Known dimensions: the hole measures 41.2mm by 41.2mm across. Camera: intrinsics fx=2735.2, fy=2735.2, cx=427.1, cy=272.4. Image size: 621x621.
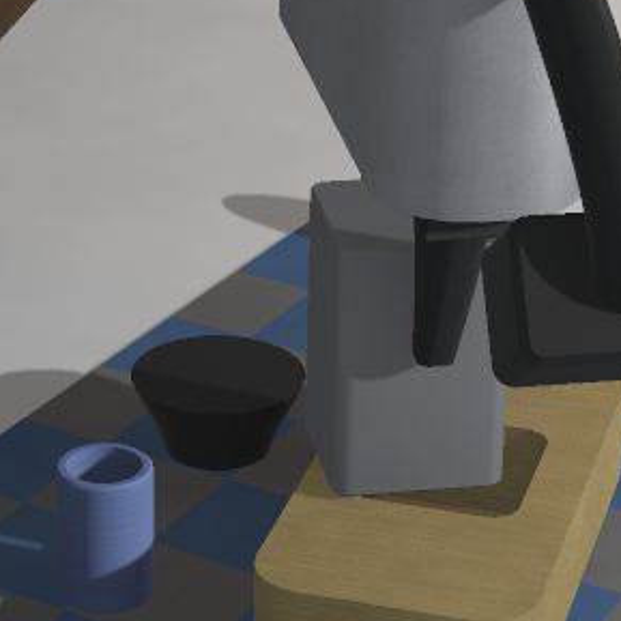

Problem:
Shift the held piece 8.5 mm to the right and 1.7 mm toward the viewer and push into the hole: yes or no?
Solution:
No. Twist the held piece 26° clockwise, as seen from its rear end. Then make that move, and push it straight in.

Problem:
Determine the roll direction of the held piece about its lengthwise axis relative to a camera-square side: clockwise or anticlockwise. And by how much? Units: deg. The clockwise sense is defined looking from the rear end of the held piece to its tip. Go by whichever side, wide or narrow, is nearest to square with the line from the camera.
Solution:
Anticlockwise, 13°

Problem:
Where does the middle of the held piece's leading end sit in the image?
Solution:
[401, 451]

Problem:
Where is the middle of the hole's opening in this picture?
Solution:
[440, 461]

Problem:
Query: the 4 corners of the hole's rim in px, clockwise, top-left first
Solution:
[372, 406], [552, 432], [513, 521], [323, 491]

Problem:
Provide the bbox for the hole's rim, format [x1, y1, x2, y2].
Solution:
[323, 406, 552, 521]

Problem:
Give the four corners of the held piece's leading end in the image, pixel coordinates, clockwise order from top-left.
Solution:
[305, 418], [463, 407], [502, 484], [335, 497]

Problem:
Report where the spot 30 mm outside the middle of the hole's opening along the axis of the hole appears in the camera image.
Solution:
[446, 336]

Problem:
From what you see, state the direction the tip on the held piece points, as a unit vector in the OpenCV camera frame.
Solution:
[-0.04, 0.91, 0.42]

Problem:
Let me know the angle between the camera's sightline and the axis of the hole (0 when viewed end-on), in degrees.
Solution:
61°

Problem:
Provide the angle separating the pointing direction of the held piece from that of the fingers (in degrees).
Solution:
0°

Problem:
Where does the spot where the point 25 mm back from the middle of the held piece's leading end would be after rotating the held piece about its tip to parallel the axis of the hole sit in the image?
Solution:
[405, 347]

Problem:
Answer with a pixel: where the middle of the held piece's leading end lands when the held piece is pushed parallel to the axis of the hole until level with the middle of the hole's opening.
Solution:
[401, 456]
